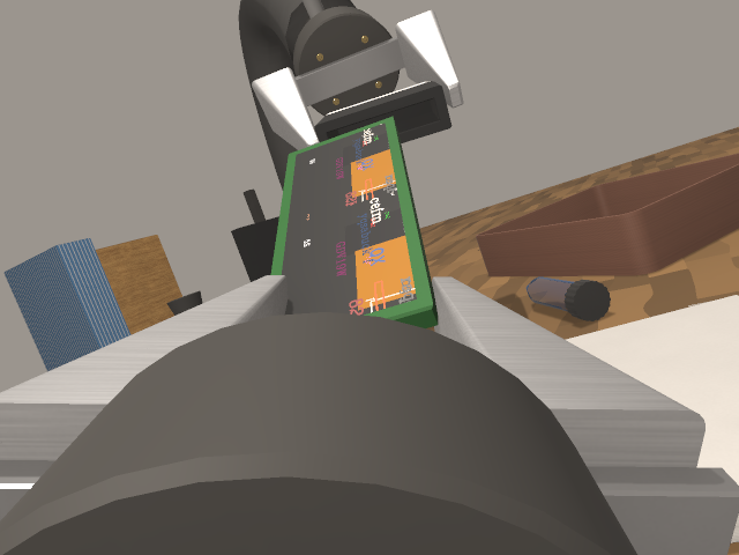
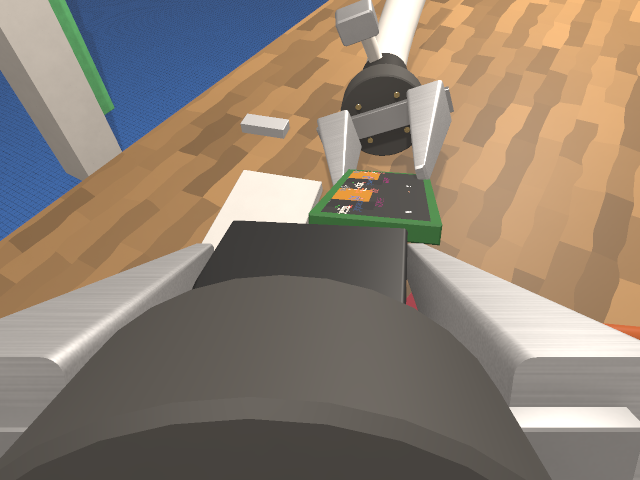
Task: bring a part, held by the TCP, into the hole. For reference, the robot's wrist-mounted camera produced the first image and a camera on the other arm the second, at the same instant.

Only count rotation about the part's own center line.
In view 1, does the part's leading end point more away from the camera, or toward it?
away
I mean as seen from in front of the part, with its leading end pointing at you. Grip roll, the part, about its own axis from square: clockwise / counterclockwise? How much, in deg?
20 deg clockwise
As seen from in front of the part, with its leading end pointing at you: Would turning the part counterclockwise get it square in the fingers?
yes
